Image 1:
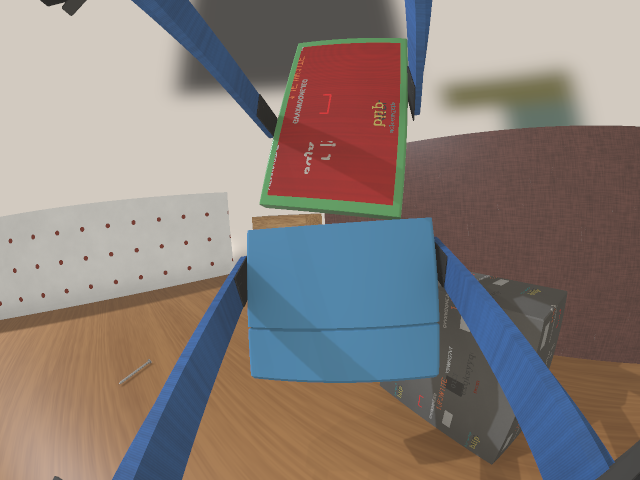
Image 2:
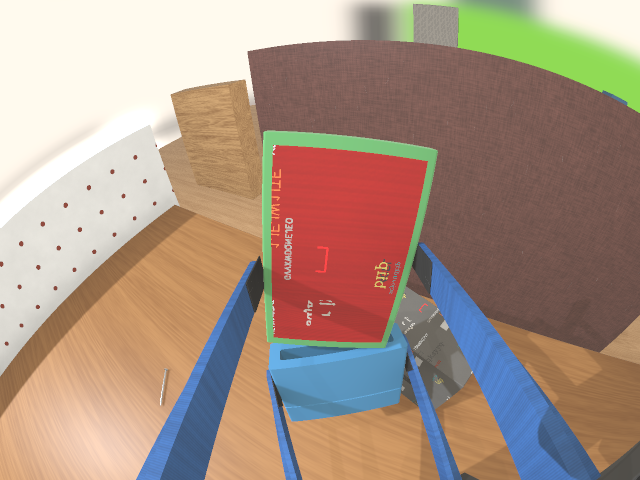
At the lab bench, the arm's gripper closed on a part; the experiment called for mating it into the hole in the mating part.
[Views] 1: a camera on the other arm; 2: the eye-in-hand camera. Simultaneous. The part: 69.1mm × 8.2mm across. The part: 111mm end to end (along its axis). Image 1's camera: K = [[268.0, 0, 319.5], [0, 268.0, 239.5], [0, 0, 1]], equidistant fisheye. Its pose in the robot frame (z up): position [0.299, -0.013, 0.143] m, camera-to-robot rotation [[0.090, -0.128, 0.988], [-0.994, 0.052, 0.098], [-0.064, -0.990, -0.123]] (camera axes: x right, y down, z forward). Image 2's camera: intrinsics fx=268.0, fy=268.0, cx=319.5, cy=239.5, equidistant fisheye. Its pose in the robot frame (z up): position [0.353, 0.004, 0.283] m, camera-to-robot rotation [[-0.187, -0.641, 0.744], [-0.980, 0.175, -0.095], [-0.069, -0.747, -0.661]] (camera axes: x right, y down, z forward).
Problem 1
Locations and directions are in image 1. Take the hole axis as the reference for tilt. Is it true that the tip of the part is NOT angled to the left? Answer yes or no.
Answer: no
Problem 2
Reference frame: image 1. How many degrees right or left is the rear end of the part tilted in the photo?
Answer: 11° right.
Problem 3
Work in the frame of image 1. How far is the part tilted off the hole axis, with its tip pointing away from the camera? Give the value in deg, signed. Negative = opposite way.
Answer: 5
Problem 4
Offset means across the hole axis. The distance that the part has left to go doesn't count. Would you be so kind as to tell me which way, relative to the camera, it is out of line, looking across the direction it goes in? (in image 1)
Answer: Toward the camera
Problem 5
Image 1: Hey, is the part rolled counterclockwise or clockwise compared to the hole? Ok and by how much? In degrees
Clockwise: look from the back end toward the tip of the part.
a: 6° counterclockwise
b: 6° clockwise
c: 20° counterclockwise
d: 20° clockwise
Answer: b
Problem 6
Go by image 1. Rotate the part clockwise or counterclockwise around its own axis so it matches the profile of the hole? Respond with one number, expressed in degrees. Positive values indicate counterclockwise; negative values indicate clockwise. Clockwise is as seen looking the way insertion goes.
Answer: 6
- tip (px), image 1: (326, 211)
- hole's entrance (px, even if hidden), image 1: (338, 229)
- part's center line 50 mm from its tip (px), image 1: (340, 119)
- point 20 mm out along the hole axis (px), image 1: (336, 189)
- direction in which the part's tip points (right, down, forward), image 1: [-0.15, 0.99, -0.08]
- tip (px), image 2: (327, 341)
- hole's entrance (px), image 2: (336, 347)
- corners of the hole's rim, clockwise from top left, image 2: (280, 349), (390, 331), (394, 341), (279, 360)
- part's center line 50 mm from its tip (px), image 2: (337, 270)
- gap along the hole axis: 8.2 mm
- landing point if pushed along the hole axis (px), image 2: (328, 351)
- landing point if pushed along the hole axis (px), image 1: (327, 228)
